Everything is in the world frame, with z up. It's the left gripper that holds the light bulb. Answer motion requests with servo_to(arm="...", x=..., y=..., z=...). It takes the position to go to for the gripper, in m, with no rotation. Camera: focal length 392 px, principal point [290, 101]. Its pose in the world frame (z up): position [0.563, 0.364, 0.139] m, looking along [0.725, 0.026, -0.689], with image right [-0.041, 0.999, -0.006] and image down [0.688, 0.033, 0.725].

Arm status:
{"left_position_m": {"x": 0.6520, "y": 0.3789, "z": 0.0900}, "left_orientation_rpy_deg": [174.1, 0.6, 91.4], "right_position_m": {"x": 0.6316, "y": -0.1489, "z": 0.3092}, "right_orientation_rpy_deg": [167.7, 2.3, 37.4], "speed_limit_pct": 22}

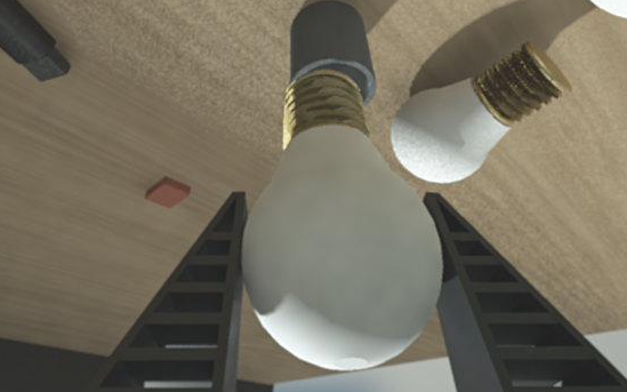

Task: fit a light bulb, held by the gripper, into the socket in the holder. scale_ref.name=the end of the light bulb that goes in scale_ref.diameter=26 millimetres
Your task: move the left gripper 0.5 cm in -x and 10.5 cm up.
servo_to(arm="left", x=0.6470, y=0.3789, z=0.1950)

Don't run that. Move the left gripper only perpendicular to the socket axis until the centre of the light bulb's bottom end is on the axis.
servo_to(arm="left", x=0.6602, y=0.3843, z=0.0900)
